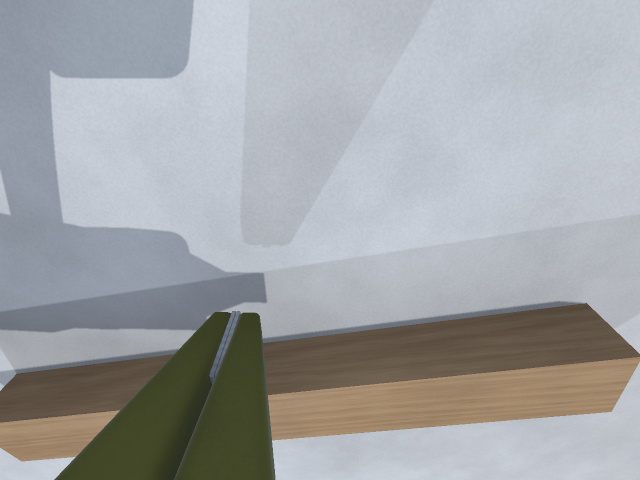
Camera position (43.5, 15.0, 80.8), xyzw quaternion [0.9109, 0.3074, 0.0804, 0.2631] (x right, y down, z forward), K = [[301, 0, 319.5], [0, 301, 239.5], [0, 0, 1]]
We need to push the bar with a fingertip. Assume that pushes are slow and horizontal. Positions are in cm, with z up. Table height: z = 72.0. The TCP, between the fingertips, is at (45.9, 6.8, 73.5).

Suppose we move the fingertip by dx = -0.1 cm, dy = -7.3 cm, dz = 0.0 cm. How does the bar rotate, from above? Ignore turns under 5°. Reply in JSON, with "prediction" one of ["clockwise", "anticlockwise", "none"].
{"prediction": "anticlockwise"}
